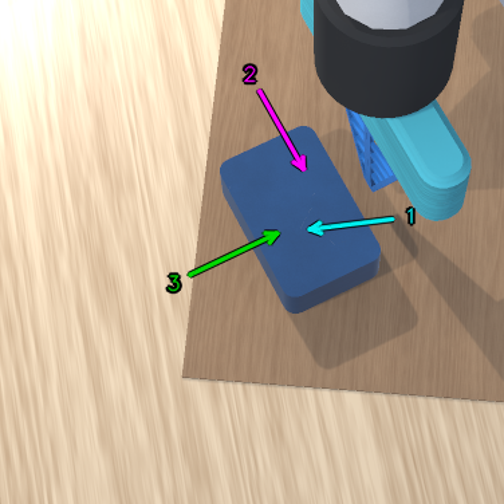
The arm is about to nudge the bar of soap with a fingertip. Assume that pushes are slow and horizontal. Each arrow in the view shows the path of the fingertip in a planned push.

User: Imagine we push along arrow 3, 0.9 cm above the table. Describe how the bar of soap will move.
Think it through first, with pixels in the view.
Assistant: The push goes from (189, 274) to (277, 233).
In the view, it goes mostly right.
The center of mass is at (299, 219).
The push's line passes through the center of mass.
Pushing right, through the center of mass, slides it with almost no turn.
Answer: It slides along with almost no turn.
